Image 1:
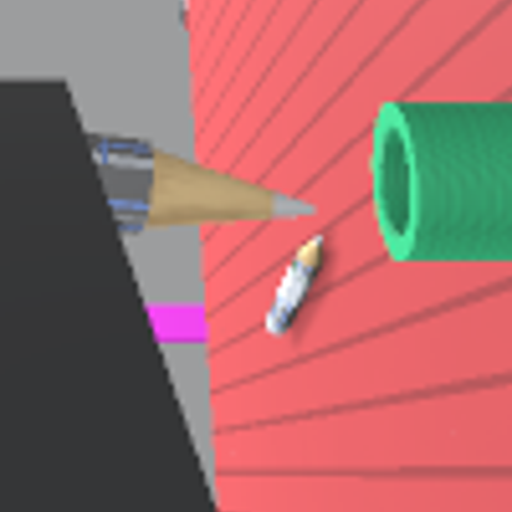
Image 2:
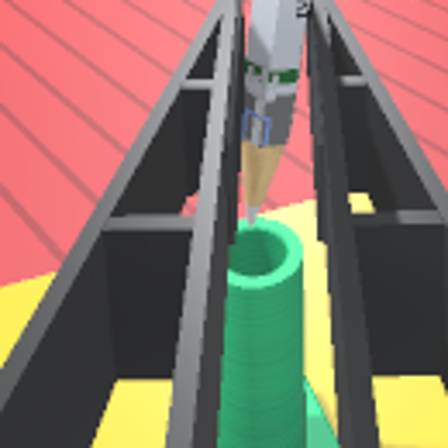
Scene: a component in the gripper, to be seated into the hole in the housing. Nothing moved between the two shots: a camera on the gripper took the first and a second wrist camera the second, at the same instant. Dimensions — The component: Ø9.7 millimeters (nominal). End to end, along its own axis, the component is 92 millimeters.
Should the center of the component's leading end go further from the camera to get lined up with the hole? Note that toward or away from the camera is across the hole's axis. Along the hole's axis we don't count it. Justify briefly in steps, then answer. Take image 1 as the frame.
Image 1: leading end at (313, 210), hole at (393, 180)
Image 2: leading end at (250, 224), hole at (254, 250)
Let g be the gap along the axis, d the offset away from image 1's camera, and s the offset downward in image 1
s ≈ 3.0 mm
In image 1 it looks 8.4 mm out along the axis: 0.96 g + 0.27 d = 8.4
In image 2 it looks -0.5 mm across the axis (right is positive): -0.46 d - 0.89 s = -0.5
Solving: g = 10.1 mm, d = -4.7 mm
=> yes

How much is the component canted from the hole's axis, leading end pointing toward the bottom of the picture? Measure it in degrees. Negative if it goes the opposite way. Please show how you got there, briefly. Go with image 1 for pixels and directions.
Leading end at (313, 210)
10 mm back along its center line: (220, 197)
If it were straight, that would be at (218, 210)
The difference has a component of 12.6 px toward the top of the picture
At about 9.83 px/mm, that's 12.6 / 9.83 = 1.3 mm
Its back end leans asin(1.3 / 10) = 7° that way, so its leading end points toward the bottom of the picture
=> +7
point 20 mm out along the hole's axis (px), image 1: (210, 181)
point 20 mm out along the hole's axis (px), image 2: (251, 151)
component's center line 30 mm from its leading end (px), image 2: (273, 63)
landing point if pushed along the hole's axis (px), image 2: (252, 274)
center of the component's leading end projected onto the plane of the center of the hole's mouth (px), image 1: (408, 209)
